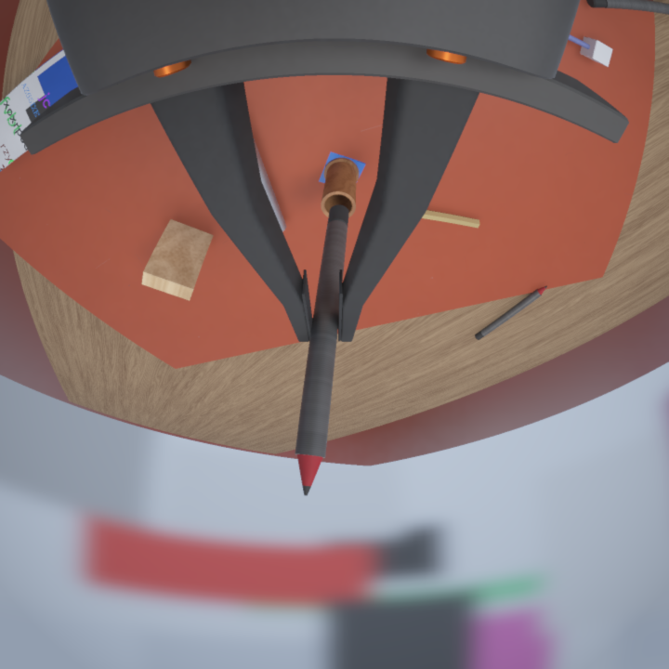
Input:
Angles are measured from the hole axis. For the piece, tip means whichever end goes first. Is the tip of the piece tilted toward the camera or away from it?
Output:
toward
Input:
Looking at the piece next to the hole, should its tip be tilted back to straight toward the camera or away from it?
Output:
Its tip should be tilted back away from the camera.
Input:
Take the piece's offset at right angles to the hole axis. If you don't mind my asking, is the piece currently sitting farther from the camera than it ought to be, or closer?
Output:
closer
